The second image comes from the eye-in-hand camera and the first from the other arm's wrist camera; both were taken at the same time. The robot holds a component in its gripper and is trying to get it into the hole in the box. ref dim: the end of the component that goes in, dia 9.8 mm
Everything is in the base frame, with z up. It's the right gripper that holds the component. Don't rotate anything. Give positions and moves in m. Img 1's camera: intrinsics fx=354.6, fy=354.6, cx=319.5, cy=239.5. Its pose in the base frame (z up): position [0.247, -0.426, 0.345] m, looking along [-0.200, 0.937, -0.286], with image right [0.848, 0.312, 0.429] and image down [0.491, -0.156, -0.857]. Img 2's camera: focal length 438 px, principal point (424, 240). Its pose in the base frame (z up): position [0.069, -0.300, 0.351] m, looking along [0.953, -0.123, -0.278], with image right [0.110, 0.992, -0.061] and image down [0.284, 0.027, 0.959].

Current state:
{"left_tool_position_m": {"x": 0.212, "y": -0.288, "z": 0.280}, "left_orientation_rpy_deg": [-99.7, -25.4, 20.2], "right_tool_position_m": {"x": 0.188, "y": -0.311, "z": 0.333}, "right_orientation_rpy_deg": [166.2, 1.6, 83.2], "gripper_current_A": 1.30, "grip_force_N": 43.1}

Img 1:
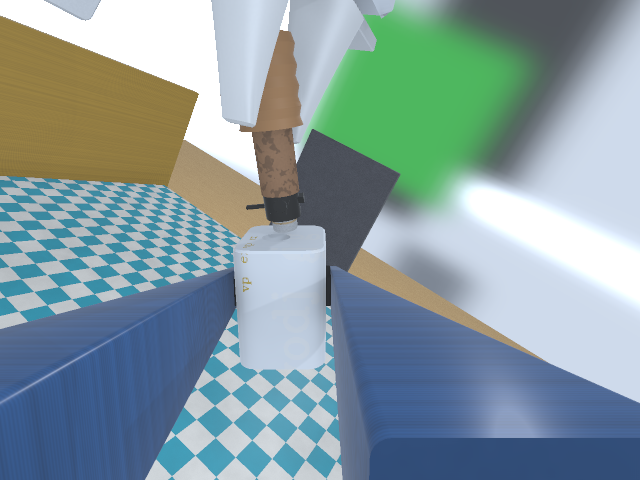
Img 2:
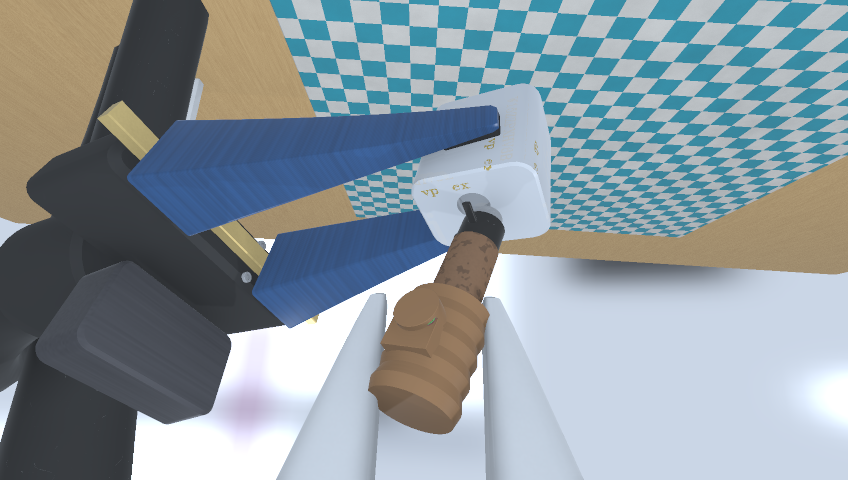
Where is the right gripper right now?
{"x": 0.188, "y": -0.311, "z": 0.333}
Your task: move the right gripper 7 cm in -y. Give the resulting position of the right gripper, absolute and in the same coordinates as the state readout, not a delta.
{"x": 0.188, "y": -0.381, "z": 0.333}
